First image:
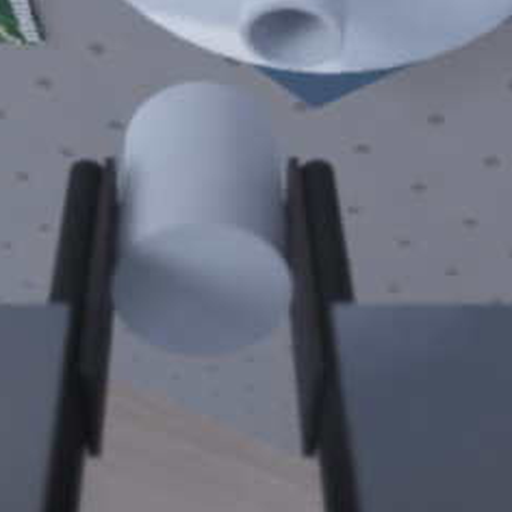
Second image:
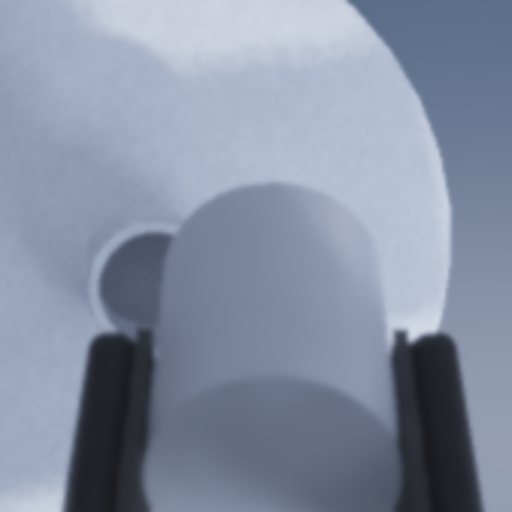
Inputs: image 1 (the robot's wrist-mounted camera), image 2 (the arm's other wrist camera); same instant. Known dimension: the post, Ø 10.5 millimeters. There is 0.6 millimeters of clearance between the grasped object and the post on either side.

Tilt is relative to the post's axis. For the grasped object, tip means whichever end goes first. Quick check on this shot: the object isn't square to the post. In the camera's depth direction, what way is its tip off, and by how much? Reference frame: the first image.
Away from the camera, 24°
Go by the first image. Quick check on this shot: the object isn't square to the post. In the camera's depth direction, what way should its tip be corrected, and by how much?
Toward the camera, 24°
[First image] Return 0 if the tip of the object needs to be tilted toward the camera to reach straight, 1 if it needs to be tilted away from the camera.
0
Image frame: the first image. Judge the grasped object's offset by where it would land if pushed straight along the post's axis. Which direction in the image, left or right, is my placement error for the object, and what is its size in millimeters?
Left, 7 mm
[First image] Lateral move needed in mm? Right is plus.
7 mm
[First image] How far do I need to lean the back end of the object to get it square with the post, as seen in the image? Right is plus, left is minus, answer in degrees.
-7°
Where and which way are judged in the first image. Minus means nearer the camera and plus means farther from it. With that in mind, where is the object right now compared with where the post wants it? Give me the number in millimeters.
+3 mm
